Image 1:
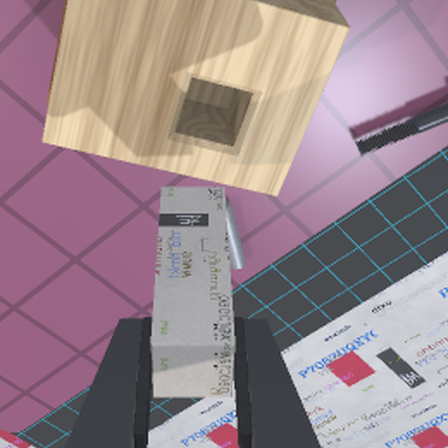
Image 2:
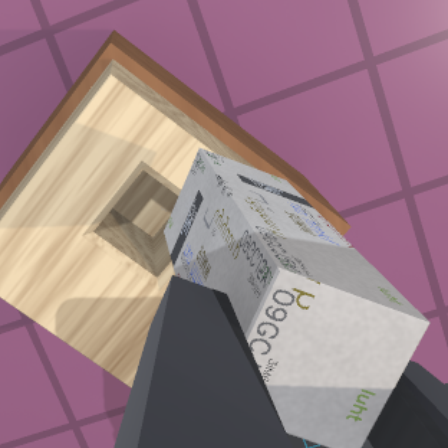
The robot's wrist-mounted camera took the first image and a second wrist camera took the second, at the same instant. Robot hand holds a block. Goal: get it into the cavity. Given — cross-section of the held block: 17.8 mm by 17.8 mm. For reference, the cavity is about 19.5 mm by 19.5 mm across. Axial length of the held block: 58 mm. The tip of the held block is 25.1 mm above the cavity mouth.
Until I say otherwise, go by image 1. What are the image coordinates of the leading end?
[192, 211]
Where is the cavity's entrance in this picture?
[213, 115]
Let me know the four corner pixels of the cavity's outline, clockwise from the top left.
[192, 79], [254, 95], [234, 149], [174, 135]
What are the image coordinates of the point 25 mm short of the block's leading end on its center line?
[192, 269]
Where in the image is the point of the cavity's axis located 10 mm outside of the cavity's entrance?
[215, 131]
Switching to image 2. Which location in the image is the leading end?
[223, 205]
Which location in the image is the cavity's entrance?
[150, 227]
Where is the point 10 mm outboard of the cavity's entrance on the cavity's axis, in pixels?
[152, 244]
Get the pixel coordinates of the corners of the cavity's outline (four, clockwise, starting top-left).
[143, 172], [209, 220], [157, 281], [92, 234]
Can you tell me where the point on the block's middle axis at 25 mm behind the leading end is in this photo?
[252, 253]
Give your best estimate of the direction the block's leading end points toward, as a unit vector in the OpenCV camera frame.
[0.02, -0.24, 0.97]
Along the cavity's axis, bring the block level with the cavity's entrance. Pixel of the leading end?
[208, 170]
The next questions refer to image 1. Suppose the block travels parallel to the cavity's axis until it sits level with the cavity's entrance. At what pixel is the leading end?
[190, 166]
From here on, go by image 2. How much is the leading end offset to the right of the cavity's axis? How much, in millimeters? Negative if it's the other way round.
16
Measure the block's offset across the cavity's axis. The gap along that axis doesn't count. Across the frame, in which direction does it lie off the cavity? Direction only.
right
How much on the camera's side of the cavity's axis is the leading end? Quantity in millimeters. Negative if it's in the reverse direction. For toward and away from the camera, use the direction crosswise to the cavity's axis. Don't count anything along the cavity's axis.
10
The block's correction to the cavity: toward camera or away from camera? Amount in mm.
Away from camera, 10 mm.
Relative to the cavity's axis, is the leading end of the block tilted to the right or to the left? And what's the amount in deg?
left, 2°
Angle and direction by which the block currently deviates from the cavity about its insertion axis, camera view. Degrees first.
16° counterclockwise
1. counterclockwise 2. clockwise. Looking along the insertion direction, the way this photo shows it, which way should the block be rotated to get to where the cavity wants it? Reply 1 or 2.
2
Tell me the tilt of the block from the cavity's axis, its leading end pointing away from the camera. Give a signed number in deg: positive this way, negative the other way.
1
